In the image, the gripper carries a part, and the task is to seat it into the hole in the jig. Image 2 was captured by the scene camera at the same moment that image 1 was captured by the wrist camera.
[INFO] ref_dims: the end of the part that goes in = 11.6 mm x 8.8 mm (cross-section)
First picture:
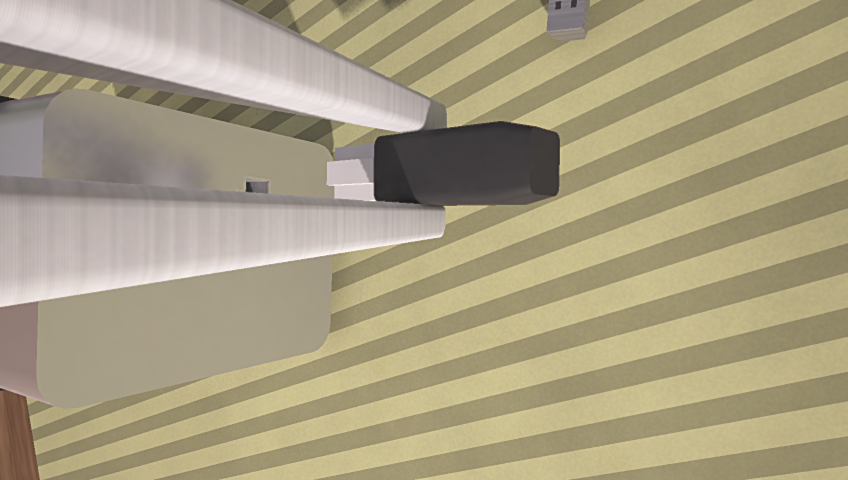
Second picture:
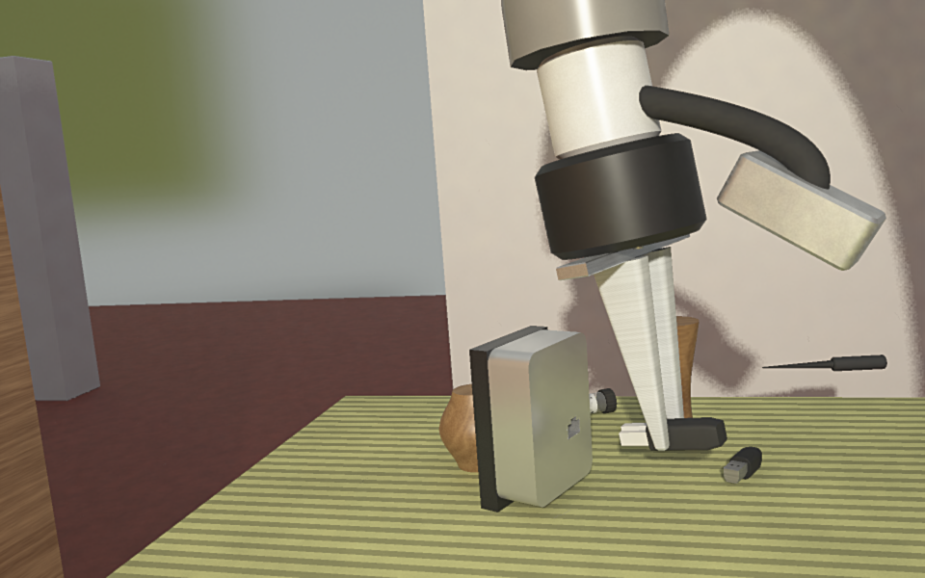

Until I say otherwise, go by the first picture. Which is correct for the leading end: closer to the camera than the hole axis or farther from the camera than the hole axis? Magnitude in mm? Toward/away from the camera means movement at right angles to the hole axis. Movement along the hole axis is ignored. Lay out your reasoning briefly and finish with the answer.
The first picture: leading end at (345, 175), hole at (256, 204)
The second picture: leading end at (624, 435), hole at (573, 428)
Let g be the gap along the axis, d the offset away from the first picture's camera, and s the offset downward in the first picture
s ≈ -6.5 mm
In the first picture it looks 19.1 mm out along the axis: 0.68 g + 0.73 d + 0.02 s = 19.1
In the second picture it looks -0.5 mm across the axis (down is positive): 0.89 d + 0.46 s = -0.5
Solving: g = 25.3 mm, d = 2.8 mm
Answer: Farther, 2.8 mm
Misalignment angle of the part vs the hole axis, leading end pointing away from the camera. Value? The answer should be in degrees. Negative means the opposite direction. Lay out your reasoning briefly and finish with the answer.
Leading end at (345, 175)
30 mm back along its center line: (451, 168)
If it were straight, that would be at (465, 171)
The difference has a component of 11.8 px closer to the camera
At about 2.35 px/mm, that's 11.8 / 2.35 = 5.0 mm
Its back end leans asin(5.0 / 30) = 10° that way, so its leading end points farther from the camera
Answer: 10
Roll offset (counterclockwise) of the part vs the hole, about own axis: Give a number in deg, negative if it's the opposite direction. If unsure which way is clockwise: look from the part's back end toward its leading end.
1
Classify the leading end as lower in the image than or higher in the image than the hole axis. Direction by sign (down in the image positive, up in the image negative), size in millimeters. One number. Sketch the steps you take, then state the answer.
Leading end at (345, 175), hole at (256, 204)
Gap along the axis ≈ 25.3 mm
Pushed straight in, it lands at (264, 178)
Its miss has a component of 26.6 px up in the image
Scale that way ≈ 4.1 px/mm
Offset = 26.6 / 4.1 = 6.5 mm
Answer: -6.5
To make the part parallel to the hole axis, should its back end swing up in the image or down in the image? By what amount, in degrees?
Down, 1°
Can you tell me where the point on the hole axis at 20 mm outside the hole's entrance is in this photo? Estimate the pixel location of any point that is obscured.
(319, 204)
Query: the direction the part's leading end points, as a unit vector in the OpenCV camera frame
[-0.76, -0.03, 0.64]
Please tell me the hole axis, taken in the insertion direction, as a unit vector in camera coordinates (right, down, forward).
[-0.86, -0.03, 0.51]
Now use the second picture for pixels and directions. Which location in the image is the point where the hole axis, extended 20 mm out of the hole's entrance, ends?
(609, 434)
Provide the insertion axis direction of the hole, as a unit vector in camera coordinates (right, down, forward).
[-0.80, -0.03, 0.60]
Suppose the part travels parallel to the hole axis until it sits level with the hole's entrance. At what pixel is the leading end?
(580, 428)
